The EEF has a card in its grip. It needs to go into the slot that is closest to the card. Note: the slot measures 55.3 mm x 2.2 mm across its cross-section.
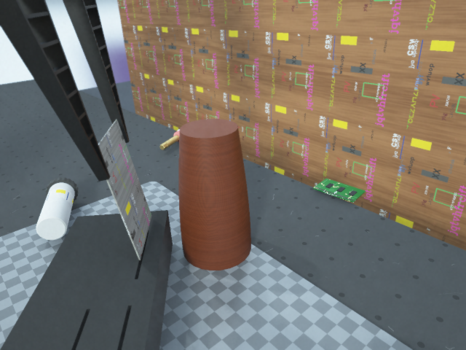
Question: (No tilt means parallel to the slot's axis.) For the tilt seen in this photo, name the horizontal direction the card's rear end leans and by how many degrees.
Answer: Left, 9°
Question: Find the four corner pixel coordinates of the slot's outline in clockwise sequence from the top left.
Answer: (146, 230), (149, 230), (137, 278), (134, 279)
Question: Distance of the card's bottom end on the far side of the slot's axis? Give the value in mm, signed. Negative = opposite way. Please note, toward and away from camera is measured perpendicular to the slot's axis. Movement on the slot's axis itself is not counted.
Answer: 15.2
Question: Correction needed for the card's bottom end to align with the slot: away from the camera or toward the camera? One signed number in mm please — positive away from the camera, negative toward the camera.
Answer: -15.2
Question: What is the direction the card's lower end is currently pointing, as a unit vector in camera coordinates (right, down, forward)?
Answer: [0.19, 0.87, 0.47]
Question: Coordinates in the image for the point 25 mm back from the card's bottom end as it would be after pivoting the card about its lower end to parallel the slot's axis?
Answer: (141, 208)
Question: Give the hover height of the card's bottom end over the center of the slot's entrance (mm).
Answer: 2.8
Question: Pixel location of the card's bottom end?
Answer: (146, 236)
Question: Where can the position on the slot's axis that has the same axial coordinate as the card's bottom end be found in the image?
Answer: (142, 249)
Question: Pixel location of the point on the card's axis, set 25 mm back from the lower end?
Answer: (135, 209)
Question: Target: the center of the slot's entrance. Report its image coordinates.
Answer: (142, 252)
